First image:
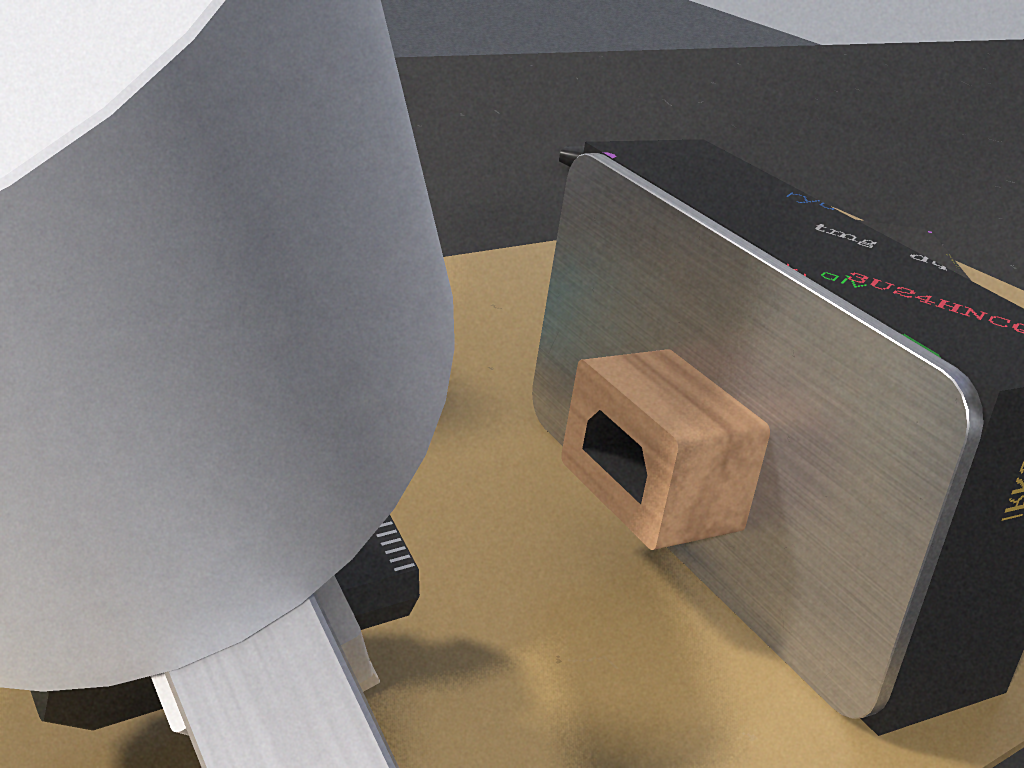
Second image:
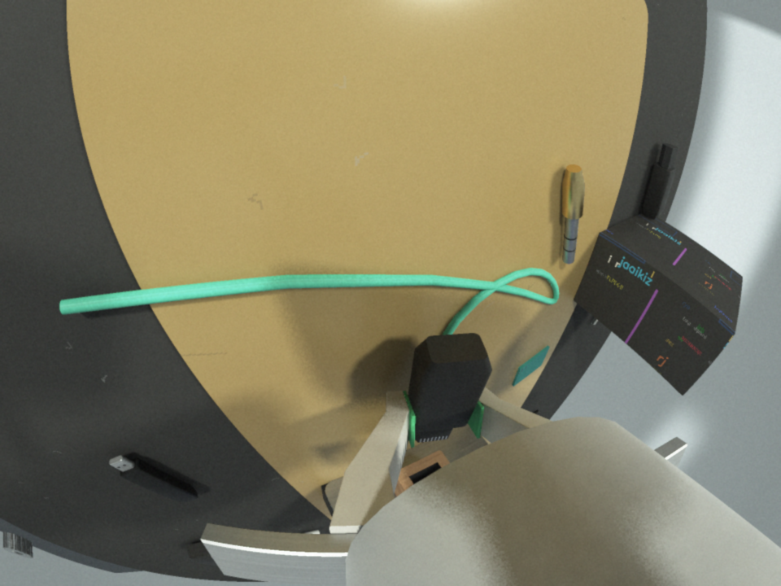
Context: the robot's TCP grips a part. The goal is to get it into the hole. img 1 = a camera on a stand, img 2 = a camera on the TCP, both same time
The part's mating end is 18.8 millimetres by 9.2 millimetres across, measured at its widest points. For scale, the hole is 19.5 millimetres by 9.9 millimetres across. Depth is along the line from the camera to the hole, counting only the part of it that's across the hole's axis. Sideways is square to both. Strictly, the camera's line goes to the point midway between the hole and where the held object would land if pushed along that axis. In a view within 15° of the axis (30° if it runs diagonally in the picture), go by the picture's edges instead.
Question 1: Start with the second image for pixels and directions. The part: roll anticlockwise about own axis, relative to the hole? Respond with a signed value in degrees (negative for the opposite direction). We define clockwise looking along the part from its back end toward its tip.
-22
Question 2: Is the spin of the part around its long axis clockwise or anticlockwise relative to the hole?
Clockwise
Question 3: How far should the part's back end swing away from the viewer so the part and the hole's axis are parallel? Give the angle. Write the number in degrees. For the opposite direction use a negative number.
5
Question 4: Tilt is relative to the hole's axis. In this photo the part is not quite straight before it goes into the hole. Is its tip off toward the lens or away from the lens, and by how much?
Away from the lens, 5°
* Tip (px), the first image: (393, 550)
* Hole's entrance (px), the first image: (615, 452)
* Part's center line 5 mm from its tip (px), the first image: (365, 558)
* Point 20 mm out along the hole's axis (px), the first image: (517, 468)
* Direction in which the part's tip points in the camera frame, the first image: [0.82, -0.16, 0.56]
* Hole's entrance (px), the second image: (428, 476)
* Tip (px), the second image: (430, 432)
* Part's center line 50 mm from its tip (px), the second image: (453, 361)
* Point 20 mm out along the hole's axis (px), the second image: (437, 462)
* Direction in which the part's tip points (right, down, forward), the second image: [-0.04, 0.79, 0.61]
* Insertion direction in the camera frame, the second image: [-0.13, 0.81, 0.57]
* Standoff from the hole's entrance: 45 mm
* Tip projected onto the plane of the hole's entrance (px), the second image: (412, 469)
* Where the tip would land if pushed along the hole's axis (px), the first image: (625, 506)
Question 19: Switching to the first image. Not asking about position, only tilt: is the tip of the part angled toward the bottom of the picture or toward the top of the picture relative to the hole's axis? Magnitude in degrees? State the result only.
Up, 4 degrees
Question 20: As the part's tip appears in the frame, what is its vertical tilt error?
Tip tilted up
